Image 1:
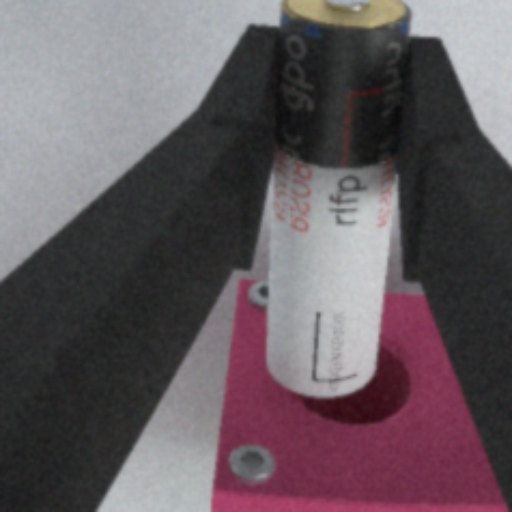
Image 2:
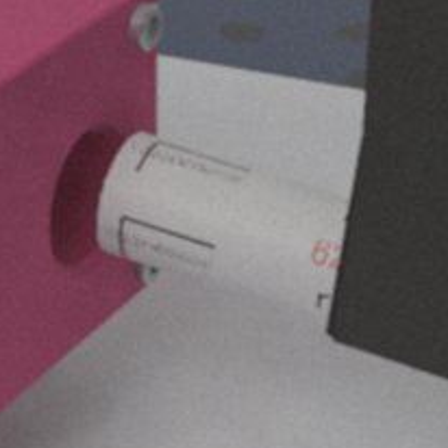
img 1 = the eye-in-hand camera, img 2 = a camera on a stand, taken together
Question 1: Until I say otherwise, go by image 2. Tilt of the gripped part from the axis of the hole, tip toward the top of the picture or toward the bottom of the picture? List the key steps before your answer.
Tip at (122, 191)
30 mm back along its center line: (311, 252)
If it were straight, that would be at (308, 235)
The difference has a component of 16.1 px toward the bottom of the picture
At about 6.96 px/mm, that's 16.1 / 6.96 = 2.3 mm
Its tail end leans asin(2.3 / 30) = 4° that way, so its tip points toward the top of the picture
So: up

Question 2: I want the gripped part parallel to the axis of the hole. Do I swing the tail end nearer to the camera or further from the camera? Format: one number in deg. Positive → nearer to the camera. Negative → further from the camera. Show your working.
Tip at (122, 191)
30 mm back along its center line: (311, 252)
If it were straight, that would be at (308, 235)
The difference has a component of 8.8 px further from the camera
At about 2.59 px/mm, that's 8.8 / 2.59 = 3.4 mm
Its tail end leans asin(3.4 / 30) = 7° that way, so its tip points nearer to the camera
So: 7

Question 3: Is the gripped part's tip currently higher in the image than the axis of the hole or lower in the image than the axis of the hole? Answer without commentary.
higher

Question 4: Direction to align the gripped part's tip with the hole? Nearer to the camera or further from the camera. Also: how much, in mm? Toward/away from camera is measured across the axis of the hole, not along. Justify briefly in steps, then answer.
Image 2: tip at (122, 191), hole at (89, 200)
Image 1: tip at (320, 362), hole at (353, 375)
Let g be the gap along the axis, d the offset away from image 2's camera, and s the offset downward in image 2
s ≈ -2.5 mm
In image 2 it looks 4.4 mm out along the axis: 0.89 g + 0.45 d = 4.4
In image 1 it looks -5.8 mm across the axis (right is positive): -0.94 d + 0.33 s = -5.8
Solving: g = 2.3 mm, d = 5.3 mm
So: nearer, 5.3 mm
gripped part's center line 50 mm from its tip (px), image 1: (339, 103)
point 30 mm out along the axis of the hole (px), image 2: (276, 245)
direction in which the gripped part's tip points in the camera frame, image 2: [-0.93, -0.32, 0.21]
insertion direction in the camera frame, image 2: [-0.91, -0.24, 0.32]
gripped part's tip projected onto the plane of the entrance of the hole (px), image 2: (109, 188)
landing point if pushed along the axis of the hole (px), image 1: (319, 370)

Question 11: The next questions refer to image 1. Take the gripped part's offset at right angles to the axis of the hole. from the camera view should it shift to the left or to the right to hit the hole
to the right

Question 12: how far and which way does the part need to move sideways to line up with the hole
5.8 mm right
